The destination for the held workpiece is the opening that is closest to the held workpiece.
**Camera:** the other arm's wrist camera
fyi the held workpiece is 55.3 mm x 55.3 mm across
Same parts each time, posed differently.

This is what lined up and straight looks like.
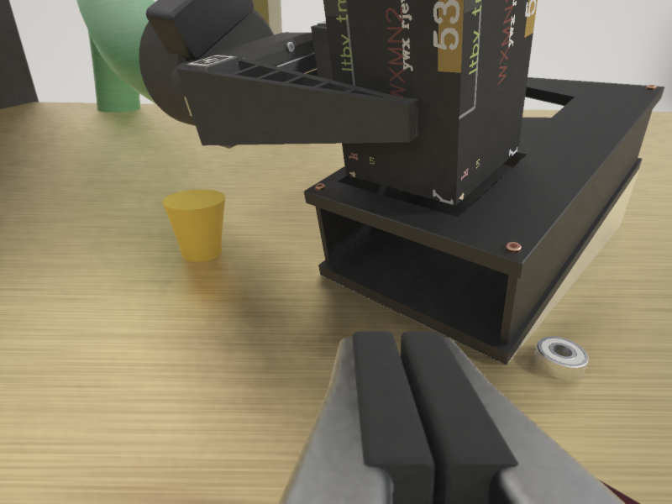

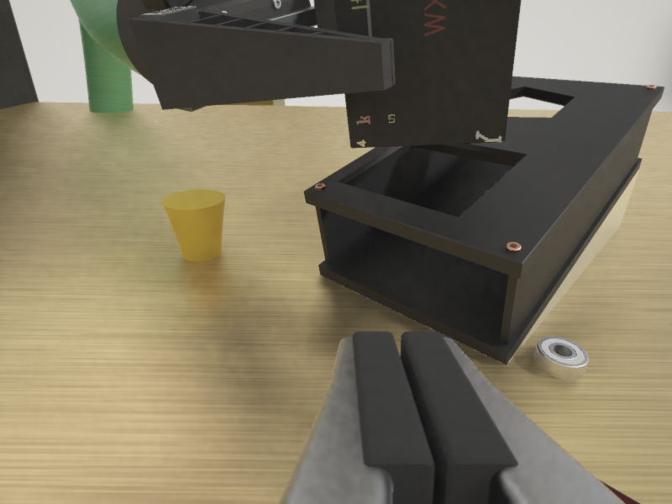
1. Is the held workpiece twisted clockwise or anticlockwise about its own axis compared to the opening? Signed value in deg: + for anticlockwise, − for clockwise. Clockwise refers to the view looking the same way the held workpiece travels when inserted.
30.7
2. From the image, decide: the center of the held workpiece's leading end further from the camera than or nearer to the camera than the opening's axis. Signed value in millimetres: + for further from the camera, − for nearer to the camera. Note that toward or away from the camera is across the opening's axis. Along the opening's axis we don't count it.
-3
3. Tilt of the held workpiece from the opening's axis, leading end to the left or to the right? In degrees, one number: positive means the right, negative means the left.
-0.4
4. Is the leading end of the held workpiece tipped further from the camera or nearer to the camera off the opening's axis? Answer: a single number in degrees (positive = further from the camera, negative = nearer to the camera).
0.6
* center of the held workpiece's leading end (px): [426, 118]
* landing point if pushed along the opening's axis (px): [427, 171]
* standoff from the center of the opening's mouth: 24 mm
